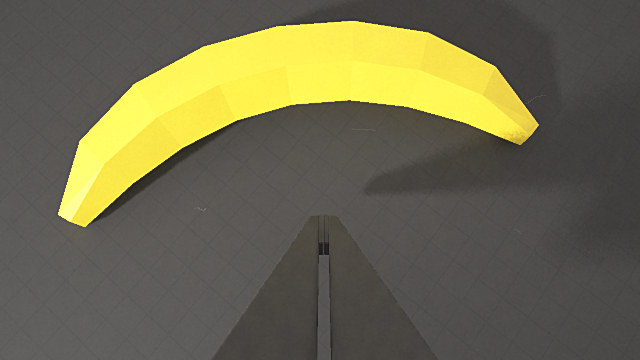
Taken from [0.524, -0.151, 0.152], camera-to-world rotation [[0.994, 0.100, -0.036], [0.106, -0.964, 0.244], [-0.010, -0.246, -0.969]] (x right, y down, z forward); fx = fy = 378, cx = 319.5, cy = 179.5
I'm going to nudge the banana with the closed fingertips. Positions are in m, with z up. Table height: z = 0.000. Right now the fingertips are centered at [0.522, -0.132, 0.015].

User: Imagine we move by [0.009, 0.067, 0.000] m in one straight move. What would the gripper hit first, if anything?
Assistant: The banana

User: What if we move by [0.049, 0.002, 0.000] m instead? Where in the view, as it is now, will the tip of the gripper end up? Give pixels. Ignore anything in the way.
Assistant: [460, 229]
